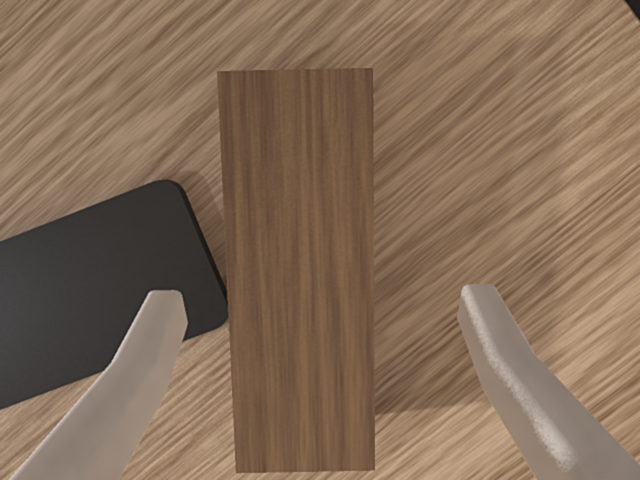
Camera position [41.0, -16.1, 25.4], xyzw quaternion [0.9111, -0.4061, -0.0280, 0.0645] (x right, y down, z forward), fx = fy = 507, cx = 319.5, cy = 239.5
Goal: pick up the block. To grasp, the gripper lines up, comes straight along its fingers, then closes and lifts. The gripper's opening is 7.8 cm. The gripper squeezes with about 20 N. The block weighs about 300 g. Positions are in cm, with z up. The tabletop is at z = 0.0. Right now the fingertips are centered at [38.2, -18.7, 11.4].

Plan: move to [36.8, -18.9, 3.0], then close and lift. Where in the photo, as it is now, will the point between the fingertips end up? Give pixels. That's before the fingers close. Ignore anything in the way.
[302, 281]

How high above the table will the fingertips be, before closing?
3.0 cm

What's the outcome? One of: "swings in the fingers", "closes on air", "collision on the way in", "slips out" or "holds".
holds

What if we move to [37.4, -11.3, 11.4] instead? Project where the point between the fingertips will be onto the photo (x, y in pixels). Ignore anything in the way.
[99, 149]

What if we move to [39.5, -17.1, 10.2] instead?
[309, 229]

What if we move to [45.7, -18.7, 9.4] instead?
[484, 112]

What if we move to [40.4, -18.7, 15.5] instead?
[397, 281]

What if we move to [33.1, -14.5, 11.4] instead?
[91, 339]

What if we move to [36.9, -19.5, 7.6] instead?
[312, 316]

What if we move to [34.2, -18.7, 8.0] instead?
[247, 361]

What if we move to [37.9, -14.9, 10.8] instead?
[216, 220]
